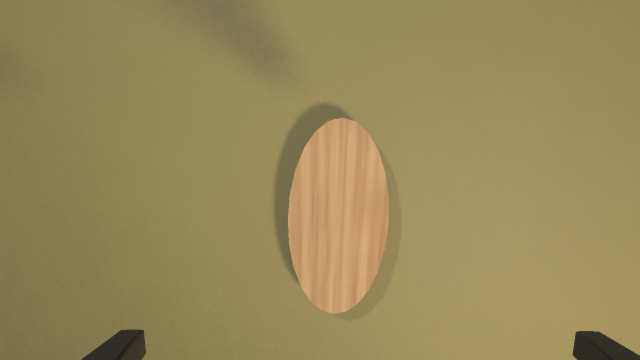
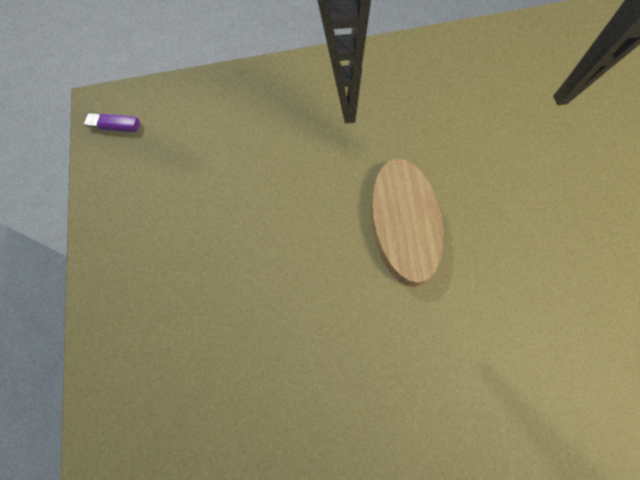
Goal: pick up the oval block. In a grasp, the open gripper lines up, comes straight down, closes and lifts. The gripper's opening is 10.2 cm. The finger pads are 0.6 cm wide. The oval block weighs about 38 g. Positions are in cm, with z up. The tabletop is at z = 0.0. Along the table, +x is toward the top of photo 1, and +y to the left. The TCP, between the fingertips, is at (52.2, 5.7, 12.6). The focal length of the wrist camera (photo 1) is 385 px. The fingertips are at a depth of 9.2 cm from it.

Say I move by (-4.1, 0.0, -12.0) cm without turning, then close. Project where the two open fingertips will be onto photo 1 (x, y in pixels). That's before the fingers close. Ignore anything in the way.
(248, 277) and (428, 277)

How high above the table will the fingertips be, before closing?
0.6 cm

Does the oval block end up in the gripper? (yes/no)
yes

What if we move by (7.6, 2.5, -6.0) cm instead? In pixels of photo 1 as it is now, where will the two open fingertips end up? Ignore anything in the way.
(132, 43) and (422, 43)

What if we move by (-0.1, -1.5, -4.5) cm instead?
(243, 266) and (533, 267)

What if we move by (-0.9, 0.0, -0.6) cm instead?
(159, 356) and (553, 357)

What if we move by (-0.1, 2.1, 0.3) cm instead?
(50, 353) and (491, 354)

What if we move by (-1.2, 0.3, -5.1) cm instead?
(201, 287) and (474, 287)
